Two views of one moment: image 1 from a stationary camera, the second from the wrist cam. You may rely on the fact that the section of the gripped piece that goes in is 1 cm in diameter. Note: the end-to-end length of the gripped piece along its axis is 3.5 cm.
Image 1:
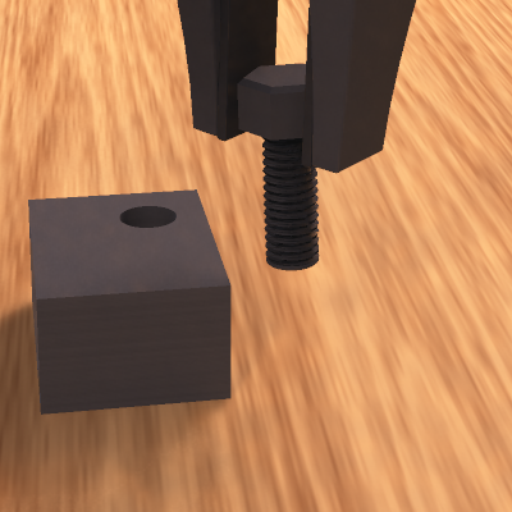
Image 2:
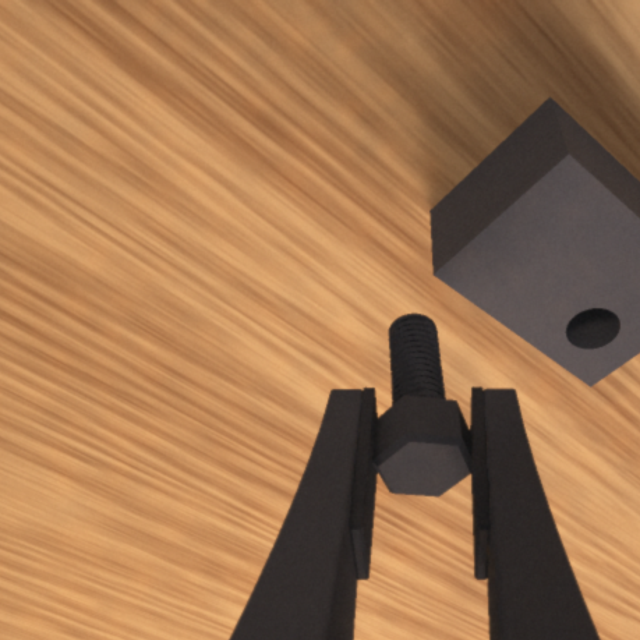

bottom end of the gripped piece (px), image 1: (292, 260)
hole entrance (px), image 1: (148, 216)
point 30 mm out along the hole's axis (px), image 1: (145, 70)
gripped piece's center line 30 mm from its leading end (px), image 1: (288, 102)
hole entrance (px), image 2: (593, 329)
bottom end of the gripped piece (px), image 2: (412, 330)
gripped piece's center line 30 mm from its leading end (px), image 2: (422, 446)
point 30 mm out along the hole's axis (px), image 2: (624, 441)
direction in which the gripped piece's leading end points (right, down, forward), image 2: [-0.08, -0.66, 0.74]
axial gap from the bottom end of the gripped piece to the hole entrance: 1.3 mm
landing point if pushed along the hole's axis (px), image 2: (412, 326)
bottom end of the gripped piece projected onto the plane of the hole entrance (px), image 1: (292, 267)
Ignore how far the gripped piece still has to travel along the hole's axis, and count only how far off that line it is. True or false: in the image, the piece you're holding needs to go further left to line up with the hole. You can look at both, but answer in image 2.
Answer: False
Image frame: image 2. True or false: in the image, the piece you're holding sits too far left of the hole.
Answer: True
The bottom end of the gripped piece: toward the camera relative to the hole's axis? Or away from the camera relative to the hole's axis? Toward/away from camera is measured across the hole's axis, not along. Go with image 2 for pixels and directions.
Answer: toward
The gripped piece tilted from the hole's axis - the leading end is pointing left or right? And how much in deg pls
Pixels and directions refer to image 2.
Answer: left, 2 degrees
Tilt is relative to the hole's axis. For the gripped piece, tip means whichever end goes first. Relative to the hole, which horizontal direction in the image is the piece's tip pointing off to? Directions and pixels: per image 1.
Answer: Right
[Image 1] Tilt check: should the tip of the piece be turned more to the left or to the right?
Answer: left
